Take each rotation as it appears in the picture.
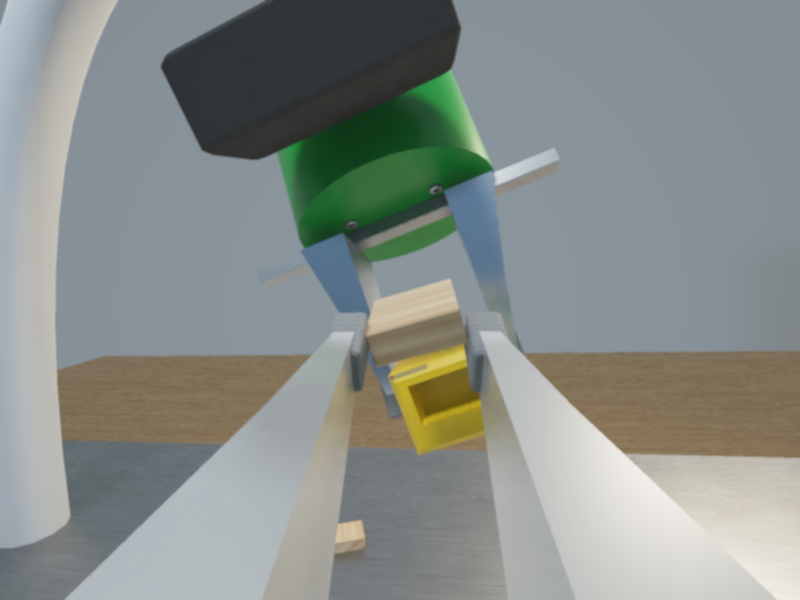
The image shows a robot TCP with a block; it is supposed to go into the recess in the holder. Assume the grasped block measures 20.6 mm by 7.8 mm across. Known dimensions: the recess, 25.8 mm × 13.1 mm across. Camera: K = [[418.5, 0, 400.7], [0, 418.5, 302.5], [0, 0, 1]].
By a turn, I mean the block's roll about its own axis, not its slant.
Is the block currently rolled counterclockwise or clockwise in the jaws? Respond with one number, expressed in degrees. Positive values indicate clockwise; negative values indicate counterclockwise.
-17

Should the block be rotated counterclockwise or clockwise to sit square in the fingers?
clockwise

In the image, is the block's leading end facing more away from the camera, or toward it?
away
